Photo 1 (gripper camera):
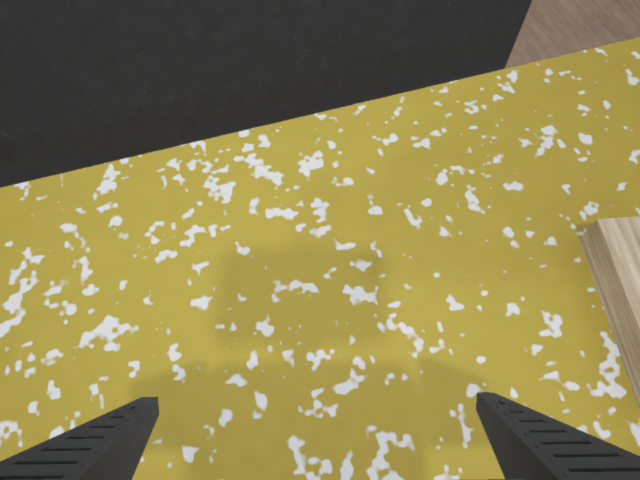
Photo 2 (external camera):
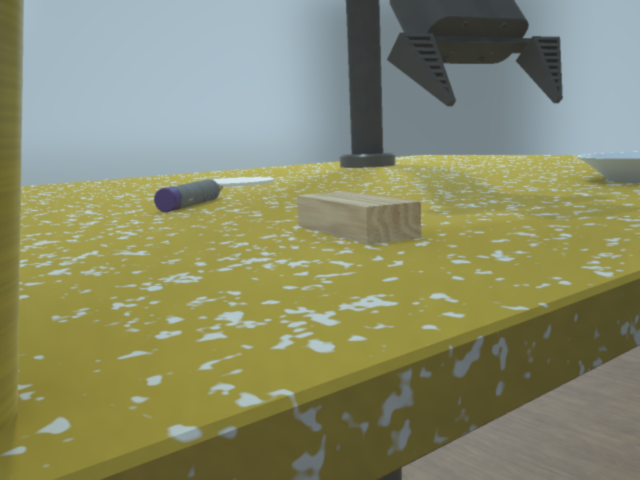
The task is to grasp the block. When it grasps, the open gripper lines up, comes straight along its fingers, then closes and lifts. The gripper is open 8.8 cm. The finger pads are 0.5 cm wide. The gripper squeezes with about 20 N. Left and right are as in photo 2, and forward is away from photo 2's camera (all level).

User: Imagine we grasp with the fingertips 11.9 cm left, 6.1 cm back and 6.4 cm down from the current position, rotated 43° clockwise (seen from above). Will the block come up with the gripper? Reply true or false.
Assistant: false
